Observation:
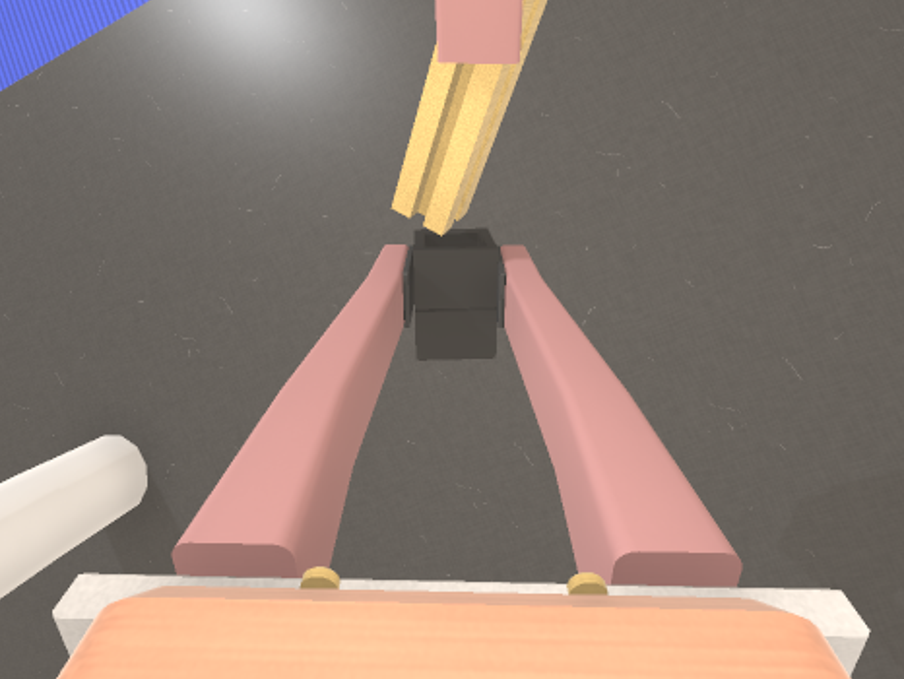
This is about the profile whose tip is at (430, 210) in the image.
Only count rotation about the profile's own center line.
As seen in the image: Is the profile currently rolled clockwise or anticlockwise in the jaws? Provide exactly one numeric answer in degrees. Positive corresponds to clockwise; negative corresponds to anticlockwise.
19
